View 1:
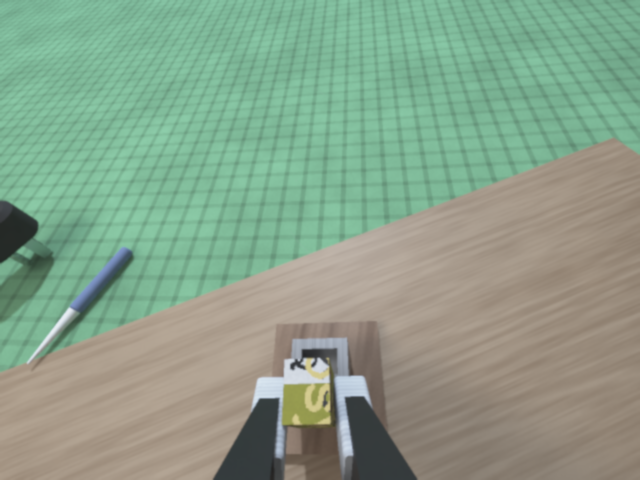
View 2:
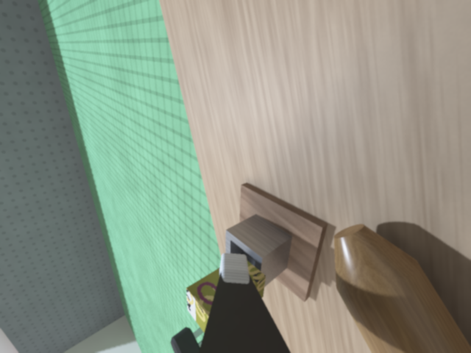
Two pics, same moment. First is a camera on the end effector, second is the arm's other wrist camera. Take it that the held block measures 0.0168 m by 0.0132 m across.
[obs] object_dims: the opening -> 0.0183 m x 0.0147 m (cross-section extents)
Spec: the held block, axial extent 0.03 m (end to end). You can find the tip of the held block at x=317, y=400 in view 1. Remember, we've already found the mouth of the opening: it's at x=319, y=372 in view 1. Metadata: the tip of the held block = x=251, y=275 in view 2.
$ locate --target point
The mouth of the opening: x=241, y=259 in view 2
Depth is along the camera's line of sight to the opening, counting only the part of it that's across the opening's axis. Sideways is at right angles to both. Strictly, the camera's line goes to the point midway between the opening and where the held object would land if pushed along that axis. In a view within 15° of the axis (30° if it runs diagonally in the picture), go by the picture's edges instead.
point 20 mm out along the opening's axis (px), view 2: x=210, y=280
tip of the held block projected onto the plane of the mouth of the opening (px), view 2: x=255, y=272
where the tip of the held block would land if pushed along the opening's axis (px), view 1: x=318, y=401
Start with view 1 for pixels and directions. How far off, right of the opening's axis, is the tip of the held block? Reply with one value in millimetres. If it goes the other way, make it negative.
0
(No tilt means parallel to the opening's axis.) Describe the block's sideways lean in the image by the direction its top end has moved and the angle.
Right, 2°
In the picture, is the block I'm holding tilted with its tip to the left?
Yes
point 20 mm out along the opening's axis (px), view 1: x=311, y=362
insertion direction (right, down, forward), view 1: [0.12, 0.53, 0.84]
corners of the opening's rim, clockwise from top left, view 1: x=301, y=348, x=337, y=348, x=338, y=398, x=299, y=398
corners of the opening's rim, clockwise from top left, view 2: x=230, y=239, x=255, y=259, x=253, y=281, x=230, y=260
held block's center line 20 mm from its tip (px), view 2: x=218, y=298
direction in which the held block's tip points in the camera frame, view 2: [0.75, -0.23, 0.62]
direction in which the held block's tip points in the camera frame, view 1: [0.09, 0.54, 0.84]
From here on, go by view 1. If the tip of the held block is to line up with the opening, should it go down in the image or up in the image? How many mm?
10 mm up
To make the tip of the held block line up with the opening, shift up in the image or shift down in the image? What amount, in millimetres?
10 mm up
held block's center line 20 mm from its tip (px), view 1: x=310, y=394
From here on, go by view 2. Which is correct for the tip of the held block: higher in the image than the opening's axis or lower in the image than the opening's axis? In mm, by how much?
9 mm lower
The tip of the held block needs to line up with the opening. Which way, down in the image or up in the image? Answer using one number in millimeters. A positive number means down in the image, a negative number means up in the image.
-9
